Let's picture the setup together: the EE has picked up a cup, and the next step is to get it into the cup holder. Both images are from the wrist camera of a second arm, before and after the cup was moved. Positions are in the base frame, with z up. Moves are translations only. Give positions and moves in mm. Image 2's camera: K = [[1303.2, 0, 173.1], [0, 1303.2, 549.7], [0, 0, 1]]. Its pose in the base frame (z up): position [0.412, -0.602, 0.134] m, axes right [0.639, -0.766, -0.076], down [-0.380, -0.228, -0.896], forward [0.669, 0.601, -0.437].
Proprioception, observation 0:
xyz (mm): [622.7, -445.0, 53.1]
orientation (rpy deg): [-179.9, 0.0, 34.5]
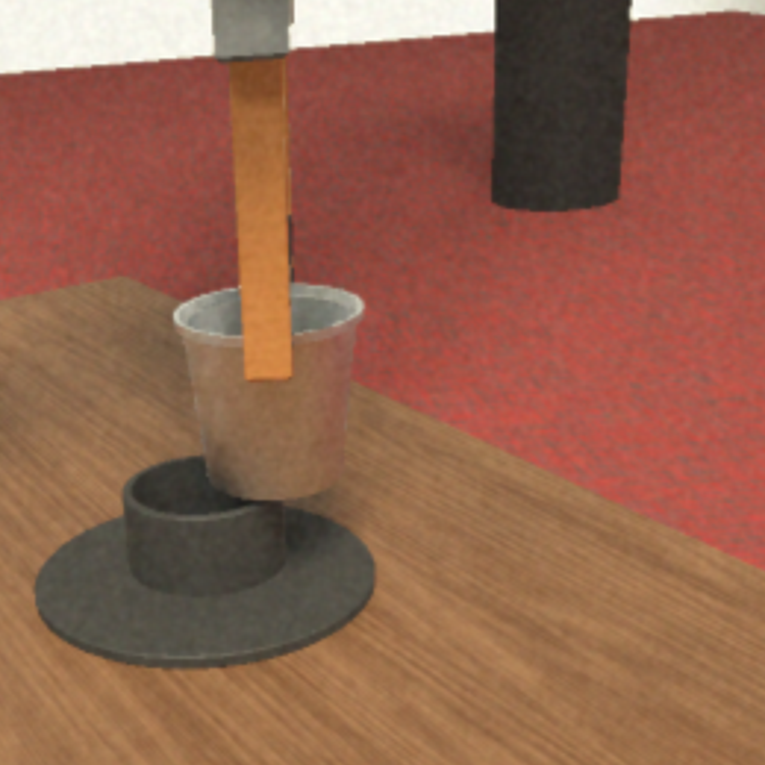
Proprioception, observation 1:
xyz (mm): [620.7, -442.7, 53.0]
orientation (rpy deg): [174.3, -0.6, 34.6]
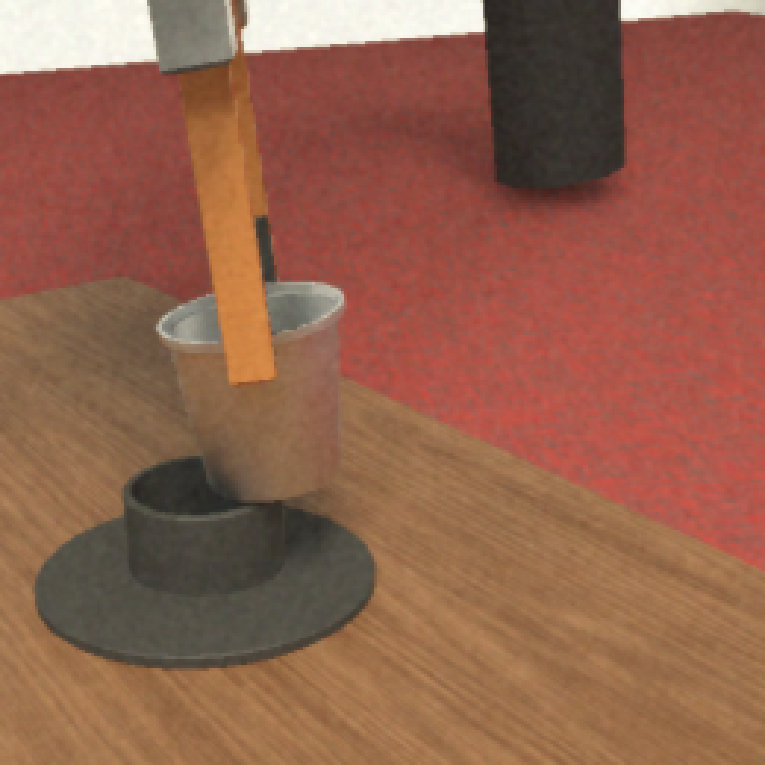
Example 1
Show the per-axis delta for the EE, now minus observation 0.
[-2.0, 2.3, -0.1]
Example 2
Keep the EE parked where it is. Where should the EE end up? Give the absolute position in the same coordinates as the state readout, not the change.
[620.7, -442.7, 53.0]
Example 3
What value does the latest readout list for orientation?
[174.3, -0.6, 34.6]
